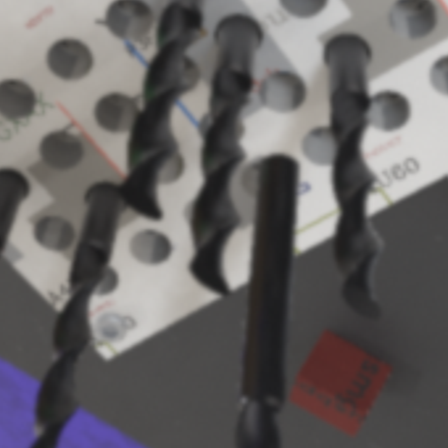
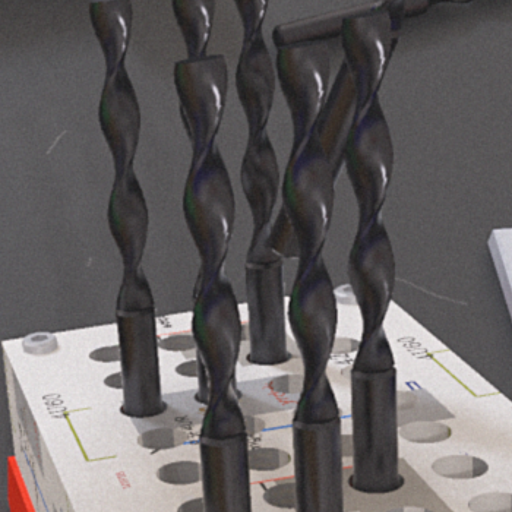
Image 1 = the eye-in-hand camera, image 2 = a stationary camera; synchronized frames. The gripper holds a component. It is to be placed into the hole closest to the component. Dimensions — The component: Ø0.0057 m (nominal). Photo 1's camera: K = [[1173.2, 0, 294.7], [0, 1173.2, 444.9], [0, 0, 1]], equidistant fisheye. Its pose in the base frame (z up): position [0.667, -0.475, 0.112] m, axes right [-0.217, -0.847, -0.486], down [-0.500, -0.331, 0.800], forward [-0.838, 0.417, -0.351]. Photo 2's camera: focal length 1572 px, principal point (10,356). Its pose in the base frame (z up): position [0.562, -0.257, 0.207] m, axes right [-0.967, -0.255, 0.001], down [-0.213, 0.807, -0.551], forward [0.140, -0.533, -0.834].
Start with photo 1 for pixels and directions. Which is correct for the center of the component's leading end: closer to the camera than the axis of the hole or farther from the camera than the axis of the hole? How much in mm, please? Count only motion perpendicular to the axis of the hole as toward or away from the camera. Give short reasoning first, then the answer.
Photo 1: leading end at (279,162), hole at (282,92)
Photo 2: leading end at (284,249), hole at (291,383)
Let g be the gap along the axis, d the offset away from photo 1's camera, and s the offset to the right in photo 1
s ≈ 0.0 mm
In photo 1 it looks 9.4 mm out along the axis: 0.46 g + 0.89 d = 9.4
In photo 2 it looks 19.0 mm out along the axis: 0.92 g - 0.13 d + 0.38 s = 19.0
Solving: g = 20.6 mm, d = -0.1 mm
Final answer: closer, 0.1 mm

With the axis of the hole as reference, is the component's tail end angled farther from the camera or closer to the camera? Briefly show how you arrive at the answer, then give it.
Leading end at (279,162)
30 mm back along its center line: (263,368)
If it were straight, that would be at (274,299)
The difference has a component of 84.1 px farther from the camera
At about 6.66 px/mm, that's 84.1 / 6.66 = 12.6 mm
Its tail end leans asin(12.6 / 30) = 25° that way, so its leading end points closer to the camera
Final answer: farther
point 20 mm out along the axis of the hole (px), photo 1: (279,160)
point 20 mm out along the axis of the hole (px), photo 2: (286,254)
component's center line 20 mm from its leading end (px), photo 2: (337,126)
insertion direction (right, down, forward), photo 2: [0.11, 0.92, 0.37]
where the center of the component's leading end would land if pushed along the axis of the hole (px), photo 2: (290,383)
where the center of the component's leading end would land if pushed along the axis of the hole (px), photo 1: (282,90)
